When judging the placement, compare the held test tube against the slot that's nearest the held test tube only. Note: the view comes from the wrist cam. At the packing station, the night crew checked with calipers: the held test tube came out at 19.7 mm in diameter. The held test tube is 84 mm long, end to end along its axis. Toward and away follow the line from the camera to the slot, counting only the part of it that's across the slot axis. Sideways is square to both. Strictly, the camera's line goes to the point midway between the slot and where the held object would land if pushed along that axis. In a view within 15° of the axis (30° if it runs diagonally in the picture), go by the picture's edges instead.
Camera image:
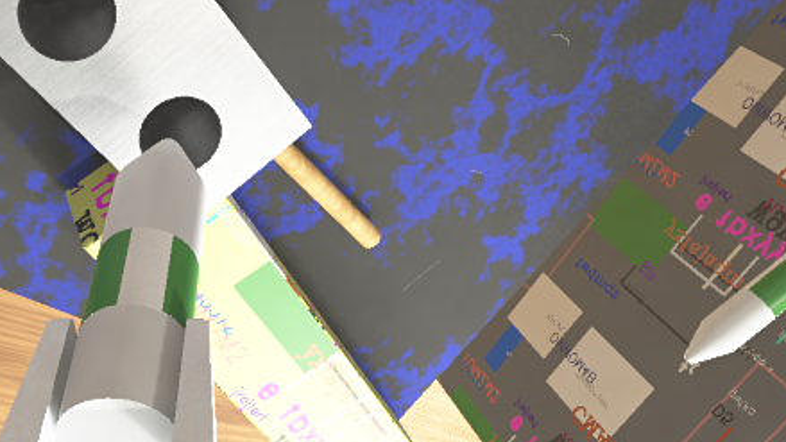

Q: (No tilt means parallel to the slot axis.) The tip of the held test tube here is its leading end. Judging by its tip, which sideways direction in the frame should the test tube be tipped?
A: Left
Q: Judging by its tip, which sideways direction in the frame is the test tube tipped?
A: Right
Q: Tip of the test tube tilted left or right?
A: Right
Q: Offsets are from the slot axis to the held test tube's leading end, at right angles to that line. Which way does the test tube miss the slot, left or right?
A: left
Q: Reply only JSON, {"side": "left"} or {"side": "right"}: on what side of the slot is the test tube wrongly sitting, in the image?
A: {"side": "left"}
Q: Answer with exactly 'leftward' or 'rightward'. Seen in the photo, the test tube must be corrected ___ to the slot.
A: rightward
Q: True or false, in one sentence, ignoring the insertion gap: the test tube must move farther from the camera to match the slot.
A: True, it must move farther from the camera.
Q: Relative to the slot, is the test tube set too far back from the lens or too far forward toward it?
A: Too far forward toward the lens, 6.4 mm.
